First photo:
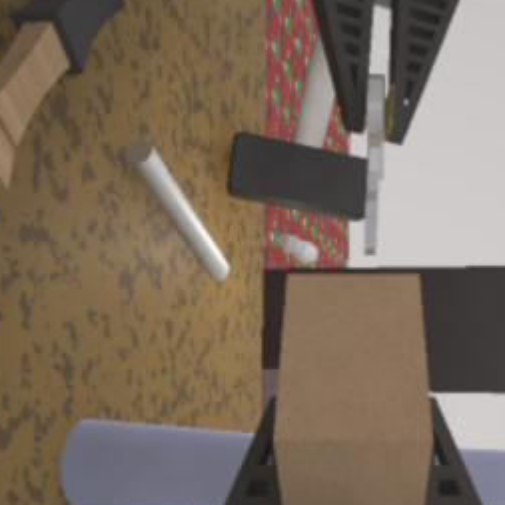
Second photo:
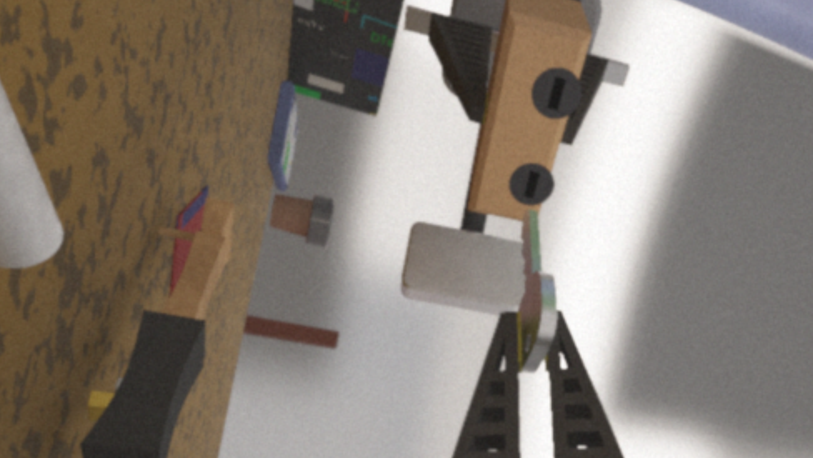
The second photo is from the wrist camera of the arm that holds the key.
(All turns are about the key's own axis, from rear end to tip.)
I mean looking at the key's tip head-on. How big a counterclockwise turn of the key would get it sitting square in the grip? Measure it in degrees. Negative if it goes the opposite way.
-19
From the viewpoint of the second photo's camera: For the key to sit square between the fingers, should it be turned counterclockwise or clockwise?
Counterclockwise
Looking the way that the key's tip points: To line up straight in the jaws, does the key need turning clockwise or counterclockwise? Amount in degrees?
Counterclockwise, 19°
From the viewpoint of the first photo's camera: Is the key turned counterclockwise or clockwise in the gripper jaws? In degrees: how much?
Counterclockwise, 19°
